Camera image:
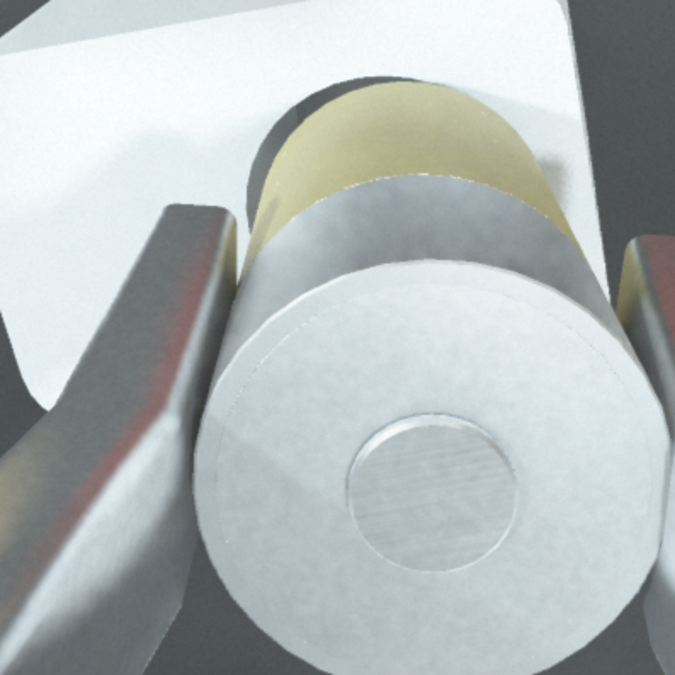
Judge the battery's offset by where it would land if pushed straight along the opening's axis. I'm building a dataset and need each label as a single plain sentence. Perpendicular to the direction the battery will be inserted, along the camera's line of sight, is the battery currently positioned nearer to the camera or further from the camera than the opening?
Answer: It is positioned nearer to the camera.
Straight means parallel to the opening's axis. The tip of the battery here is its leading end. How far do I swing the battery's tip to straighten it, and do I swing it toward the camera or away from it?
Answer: 8°, toward the camera
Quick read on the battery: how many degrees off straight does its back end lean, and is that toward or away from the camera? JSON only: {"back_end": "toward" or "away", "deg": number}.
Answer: {"back_end": "toward", "deg": 8}
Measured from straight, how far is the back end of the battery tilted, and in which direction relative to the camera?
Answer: 8°, toward the camera
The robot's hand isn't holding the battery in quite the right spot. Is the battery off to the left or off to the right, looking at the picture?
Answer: It's off to the right.
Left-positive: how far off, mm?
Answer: -2 mm
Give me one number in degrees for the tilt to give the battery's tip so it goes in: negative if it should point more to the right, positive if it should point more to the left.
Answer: -5°
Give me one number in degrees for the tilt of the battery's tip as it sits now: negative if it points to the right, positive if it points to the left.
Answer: +5°
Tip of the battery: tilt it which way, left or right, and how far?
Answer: 5° to the right
